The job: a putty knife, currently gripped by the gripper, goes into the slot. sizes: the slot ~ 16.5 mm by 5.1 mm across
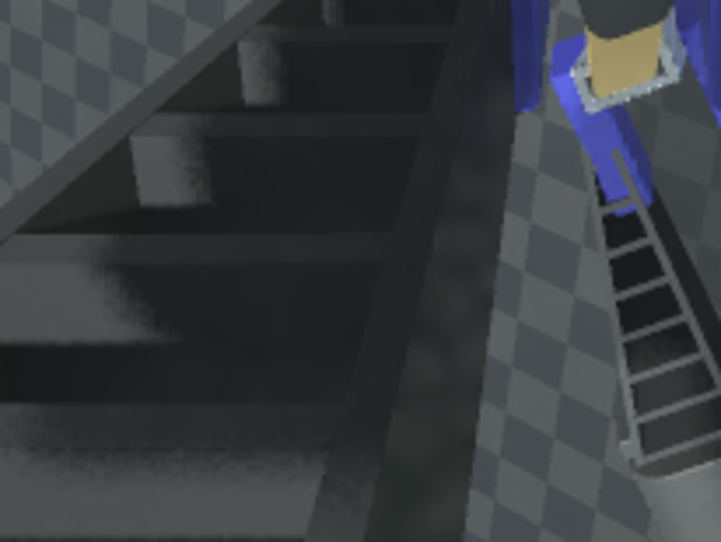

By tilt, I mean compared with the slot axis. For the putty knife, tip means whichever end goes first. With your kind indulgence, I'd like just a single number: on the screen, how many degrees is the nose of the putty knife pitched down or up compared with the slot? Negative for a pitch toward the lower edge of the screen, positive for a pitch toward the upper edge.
-24.2°
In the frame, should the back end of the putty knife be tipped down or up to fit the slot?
down
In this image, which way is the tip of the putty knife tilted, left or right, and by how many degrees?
Left, 5.2 degrees
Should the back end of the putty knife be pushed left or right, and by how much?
Left, 5.2°
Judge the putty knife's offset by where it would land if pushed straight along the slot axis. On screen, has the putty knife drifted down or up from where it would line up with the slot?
Down
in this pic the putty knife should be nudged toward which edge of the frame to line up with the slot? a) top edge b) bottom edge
a
